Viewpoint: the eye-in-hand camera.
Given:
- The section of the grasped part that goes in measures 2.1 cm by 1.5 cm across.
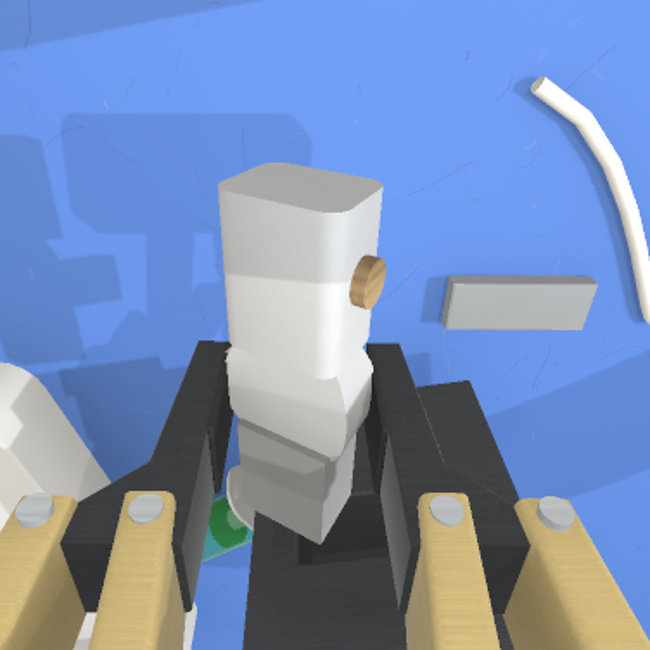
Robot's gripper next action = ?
Tilt the grasped part's back end 11 deg left, pivoting on its tip. Roll it 30 deg counterclockwise, as seen from its back end. Move the grasped part 9.4 mm right and 5.6 mm closer to the camera. Then push it straight in.
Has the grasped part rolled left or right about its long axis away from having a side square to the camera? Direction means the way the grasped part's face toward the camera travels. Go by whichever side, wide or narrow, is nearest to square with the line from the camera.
Left
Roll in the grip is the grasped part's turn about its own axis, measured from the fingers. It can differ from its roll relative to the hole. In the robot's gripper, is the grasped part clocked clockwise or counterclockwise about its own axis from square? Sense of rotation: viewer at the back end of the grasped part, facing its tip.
Clockwise
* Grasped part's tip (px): [297, 501]
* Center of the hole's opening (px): [343, 525]
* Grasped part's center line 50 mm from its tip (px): [299, 327]
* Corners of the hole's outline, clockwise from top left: [298, 501], [385, 491], [396, 553], [297, 563]
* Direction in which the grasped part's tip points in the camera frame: [-0.02, 0.86, 0.51]
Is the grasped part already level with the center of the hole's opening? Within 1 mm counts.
No
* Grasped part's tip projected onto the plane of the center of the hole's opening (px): [301, 516]
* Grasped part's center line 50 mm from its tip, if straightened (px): [250, 333]
